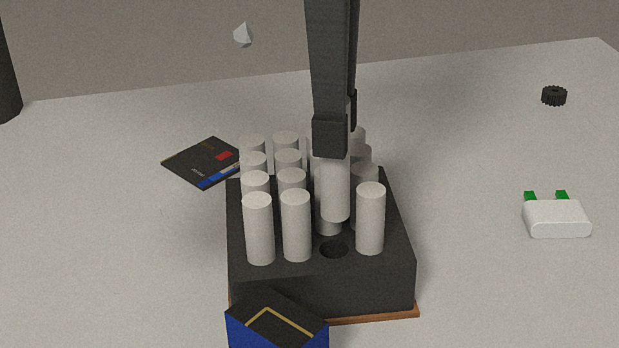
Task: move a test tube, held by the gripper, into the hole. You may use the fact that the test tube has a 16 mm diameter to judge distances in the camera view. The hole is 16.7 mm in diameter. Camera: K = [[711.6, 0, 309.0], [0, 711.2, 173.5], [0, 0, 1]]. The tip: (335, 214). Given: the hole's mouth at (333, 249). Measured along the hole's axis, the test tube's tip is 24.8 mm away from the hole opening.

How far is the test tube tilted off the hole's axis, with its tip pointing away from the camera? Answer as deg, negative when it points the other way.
0

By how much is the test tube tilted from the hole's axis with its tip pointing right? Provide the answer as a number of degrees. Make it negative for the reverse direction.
0

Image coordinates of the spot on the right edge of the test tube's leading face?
(348, 214)

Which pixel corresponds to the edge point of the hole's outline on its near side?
(333, 258)

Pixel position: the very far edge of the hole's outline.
(333, 239)

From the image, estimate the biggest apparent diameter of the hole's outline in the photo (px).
29 px

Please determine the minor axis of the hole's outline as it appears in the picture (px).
19 px

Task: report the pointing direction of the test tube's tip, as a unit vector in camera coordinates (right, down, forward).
[0.03, 0.82, 0.57]

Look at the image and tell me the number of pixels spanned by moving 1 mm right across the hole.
1.8

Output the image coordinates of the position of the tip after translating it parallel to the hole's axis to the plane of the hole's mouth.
(335, 249)

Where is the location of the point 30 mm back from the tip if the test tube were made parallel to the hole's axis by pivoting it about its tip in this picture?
(334, 169)

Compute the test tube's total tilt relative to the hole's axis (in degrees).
0°
